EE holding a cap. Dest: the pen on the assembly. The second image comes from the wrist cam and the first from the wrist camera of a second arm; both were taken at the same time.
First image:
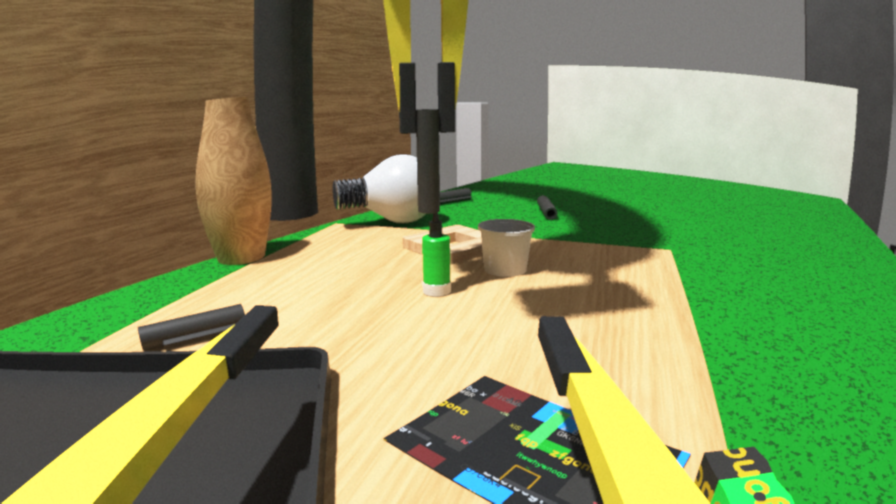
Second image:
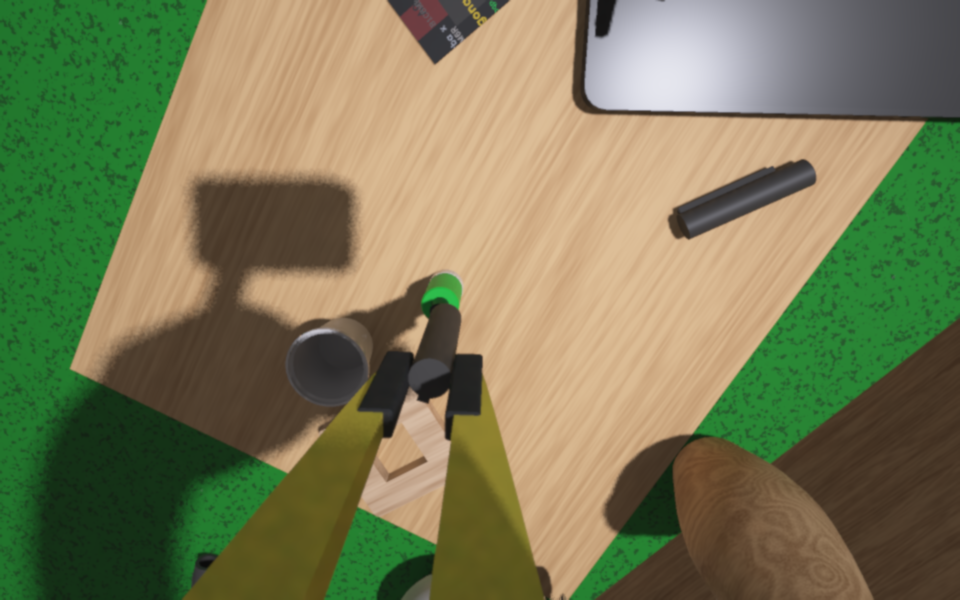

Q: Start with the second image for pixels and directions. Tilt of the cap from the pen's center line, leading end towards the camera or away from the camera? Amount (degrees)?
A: 0 deg
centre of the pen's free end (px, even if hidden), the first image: (435, 211)
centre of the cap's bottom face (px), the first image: (429, 211)
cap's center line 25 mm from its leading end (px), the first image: (428, 165)
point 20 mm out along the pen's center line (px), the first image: (435, 174)
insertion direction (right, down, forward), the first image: [0.01, 0.95, 0.30]
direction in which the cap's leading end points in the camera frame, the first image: [0.01, 0.95, 0.30]
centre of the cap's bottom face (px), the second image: (445, 318)
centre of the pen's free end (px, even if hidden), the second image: (436, 316)
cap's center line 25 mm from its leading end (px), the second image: (439, 341)
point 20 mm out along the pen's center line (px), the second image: (430, 334)
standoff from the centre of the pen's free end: 0.1 mm
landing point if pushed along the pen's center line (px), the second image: (445, 318)
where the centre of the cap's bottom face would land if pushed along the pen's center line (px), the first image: (429, 211)
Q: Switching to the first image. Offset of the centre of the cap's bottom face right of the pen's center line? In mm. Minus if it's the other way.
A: -3.5
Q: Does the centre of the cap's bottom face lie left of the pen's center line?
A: yes
